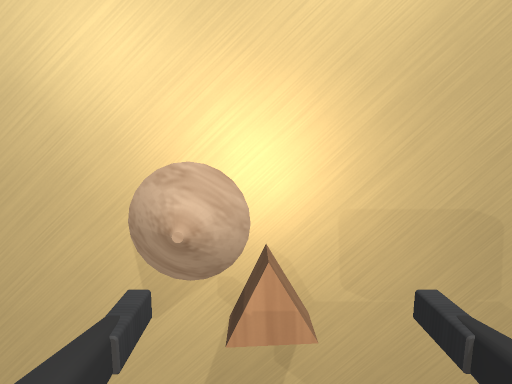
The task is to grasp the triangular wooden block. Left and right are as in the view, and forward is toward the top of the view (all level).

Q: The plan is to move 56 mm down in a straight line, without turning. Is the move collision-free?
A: No
